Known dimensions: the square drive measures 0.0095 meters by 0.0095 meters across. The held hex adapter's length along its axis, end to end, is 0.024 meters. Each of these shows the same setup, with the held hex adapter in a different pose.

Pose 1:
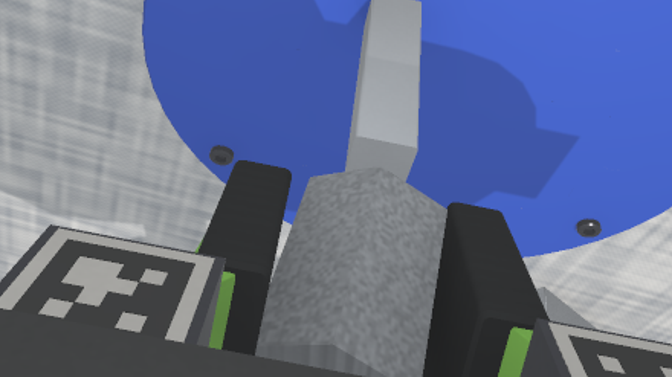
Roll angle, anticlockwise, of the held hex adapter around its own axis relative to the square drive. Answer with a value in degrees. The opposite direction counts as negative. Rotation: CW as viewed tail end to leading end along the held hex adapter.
8

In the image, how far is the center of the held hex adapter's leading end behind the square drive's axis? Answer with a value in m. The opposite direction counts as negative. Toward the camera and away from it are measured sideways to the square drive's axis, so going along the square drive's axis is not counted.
0.0018

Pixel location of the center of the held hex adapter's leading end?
[375, 216]

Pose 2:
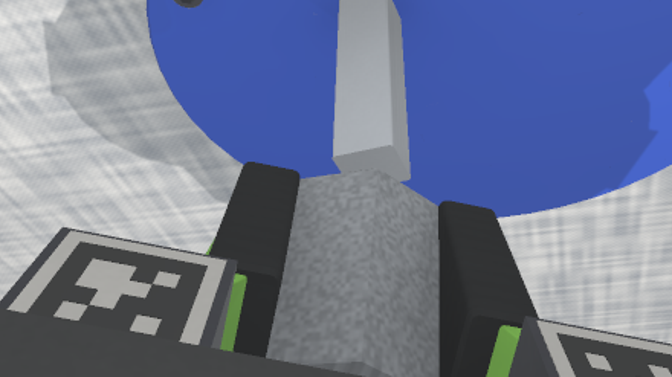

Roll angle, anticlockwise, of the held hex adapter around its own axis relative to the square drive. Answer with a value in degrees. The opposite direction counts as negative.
-30

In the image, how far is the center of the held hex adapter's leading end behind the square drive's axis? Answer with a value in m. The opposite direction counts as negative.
0.0006

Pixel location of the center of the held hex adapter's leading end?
[362, 213]

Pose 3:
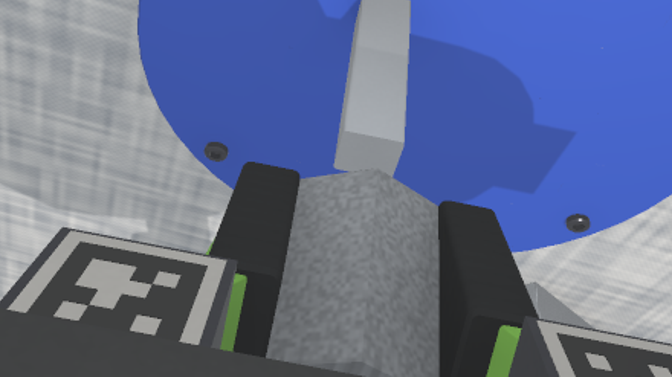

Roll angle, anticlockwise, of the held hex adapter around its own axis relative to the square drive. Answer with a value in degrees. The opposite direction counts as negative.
0

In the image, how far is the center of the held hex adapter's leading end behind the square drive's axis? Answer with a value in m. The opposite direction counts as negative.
0.0000

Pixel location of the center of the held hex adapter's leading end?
[362, 213]

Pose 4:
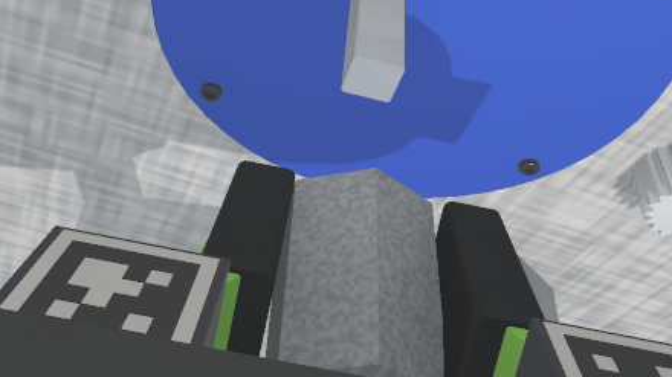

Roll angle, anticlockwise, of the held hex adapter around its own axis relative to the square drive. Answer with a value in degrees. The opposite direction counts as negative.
1

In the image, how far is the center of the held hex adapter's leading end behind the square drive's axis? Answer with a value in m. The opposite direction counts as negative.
-0.0037

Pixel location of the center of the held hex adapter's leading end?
[354, 212]

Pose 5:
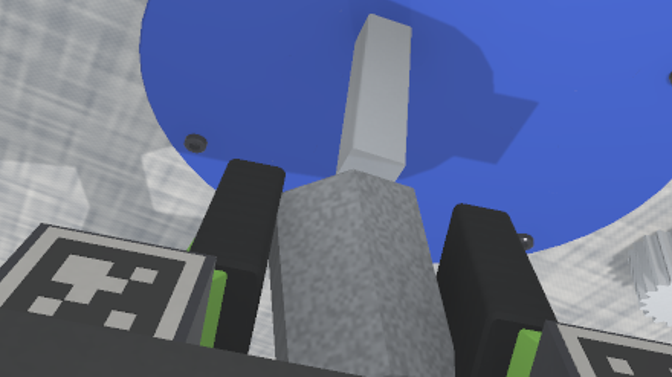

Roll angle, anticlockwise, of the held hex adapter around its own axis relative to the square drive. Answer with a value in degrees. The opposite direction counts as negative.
9

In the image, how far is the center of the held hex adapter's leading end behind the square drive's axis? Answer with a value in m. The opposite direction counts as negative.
-0.0101

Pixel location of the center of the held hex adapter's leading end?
[339, 210]

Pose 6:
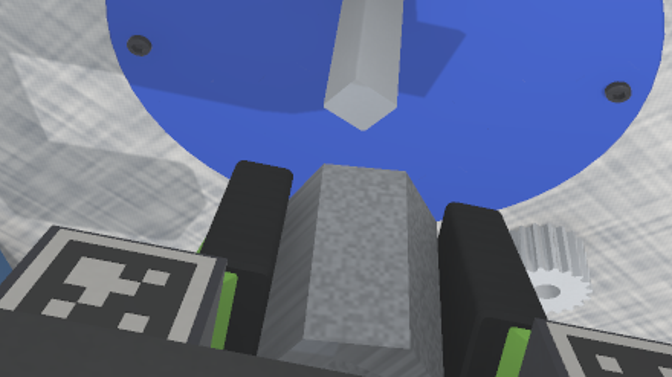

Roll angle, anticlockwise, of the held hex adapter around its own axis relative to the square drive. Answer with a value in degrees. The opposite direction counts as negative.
5

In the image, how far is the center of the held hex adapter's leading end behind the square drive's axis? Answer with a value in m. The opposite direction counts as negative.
-0.0031

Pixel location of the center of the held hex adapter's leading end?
[358, 213]

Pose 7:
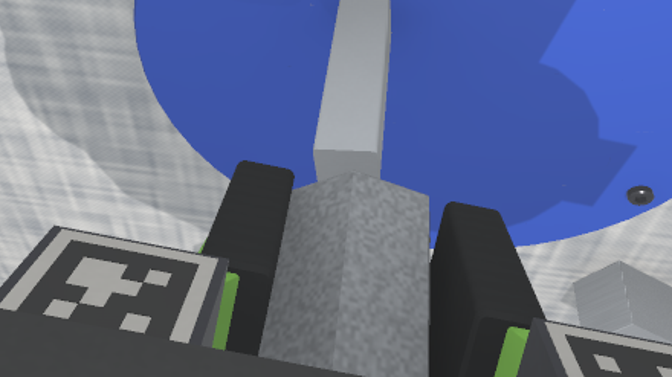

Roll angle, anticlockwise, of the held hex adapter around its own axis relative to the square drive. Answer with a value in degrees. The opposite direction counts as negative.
2

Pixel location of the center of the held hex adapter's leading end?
[361, 213]

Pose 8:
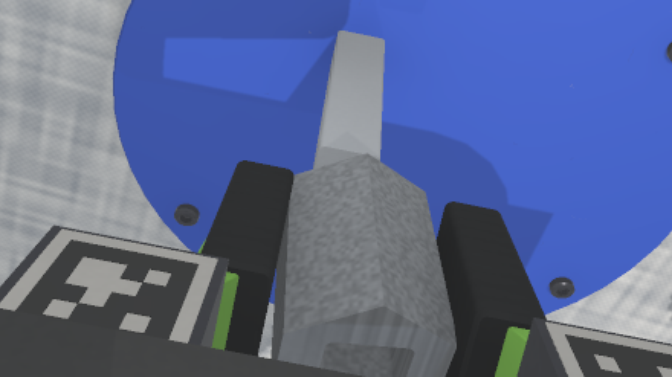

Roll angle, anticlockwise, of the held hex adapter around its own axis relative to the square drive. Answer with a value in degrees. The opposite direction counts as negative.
0

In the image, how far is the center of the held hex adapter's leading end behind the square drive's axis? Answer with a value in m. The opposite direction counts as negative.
0.0003

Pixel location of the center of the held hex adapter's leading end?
[351, 212]
